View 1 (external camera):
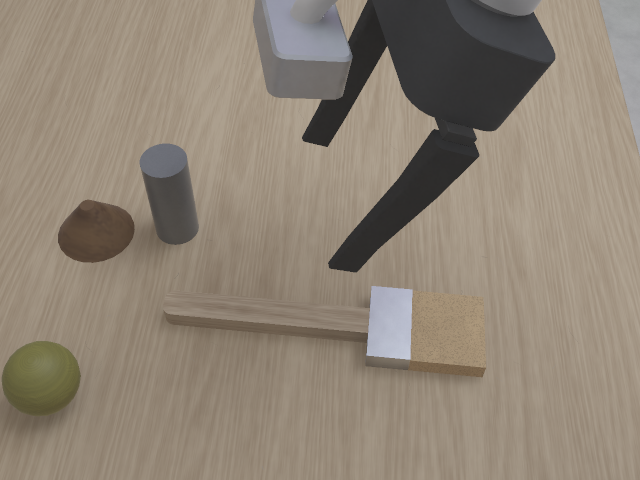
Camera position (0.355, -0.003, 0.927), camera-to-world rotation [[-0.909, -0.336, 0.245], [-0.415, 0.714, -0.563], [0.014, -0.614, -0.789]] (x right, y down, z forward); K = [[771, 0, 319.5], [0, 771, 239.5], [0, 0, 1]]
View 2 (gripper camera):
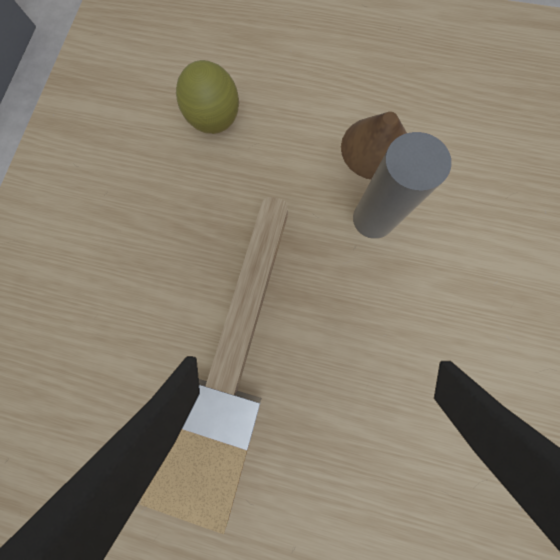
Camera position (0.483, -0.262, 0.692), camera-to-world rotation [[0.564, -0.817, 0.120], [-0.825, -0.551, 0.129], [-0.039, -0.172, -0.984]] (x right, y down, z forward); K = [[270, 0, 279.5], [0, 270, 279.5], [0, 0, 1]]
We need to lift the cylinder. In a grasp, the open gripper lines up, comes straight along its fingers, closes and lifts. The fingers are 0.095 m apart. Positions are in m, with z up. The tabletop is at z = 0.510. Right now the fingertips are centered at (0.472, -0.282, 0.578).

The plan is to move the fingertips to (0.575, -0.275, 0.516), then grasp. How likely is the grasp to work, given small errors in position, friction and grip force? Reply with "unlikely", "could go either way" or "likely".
likely
